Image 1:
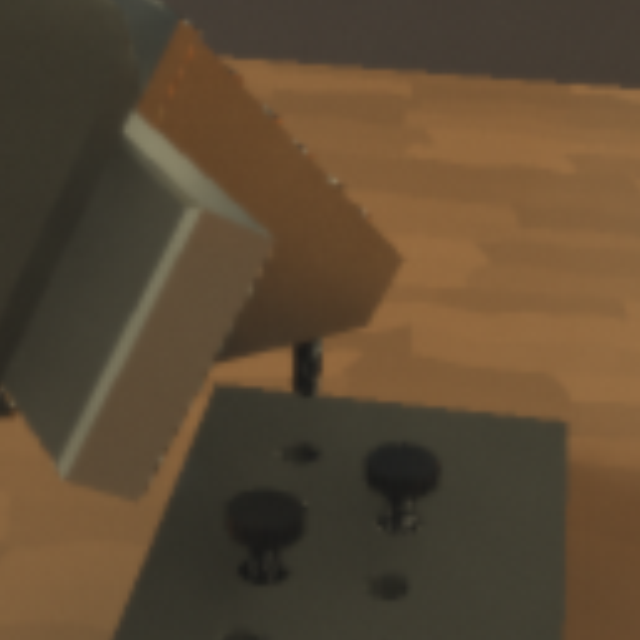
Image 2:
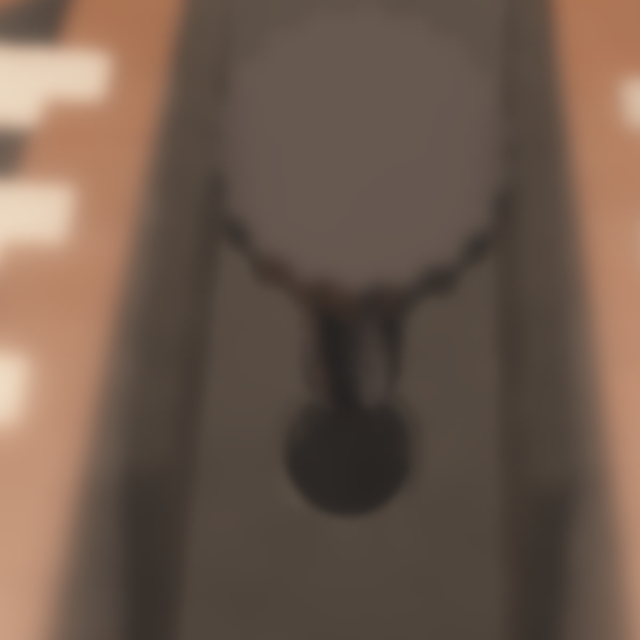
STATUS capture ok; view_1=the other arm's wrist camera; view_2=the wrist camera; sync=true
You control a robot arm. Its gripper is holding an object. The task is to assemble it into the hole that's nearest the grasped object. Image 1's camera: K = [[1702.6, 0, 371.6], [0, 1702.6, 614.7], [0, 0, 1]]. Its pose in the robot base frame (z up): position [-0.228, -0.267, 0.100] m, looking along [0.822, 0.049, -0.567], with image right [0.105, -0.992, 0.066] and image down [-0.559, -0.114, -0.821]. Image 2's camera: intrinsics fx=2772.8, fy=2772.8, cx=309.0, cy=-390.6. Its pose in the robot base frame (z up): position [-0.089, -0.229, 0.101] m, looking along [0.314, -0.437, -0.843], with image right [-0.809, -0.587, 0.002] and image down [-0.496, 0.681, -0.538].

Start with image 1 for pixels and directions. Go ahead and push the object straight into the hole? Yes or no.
Yes. It's lined up and straight, so push it straight in.
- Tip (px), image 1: (305, 389)
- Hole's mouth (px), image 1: (298, 451)
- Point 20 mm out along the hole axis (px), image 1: (307, 268)
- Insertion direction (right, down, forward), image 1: [-0.07, 0.82, 0.57]
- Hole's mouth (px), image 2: (348, 448)
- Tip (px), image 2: (351, 363)
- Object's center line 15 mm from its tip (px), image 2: (360, 174)
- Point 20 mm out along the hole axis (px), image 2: (359, 222)
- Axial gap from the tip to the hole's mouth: 7 mm
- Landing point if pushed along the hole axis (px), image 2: (348, 432)
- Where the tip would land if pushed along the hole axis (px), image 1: (302, 450)
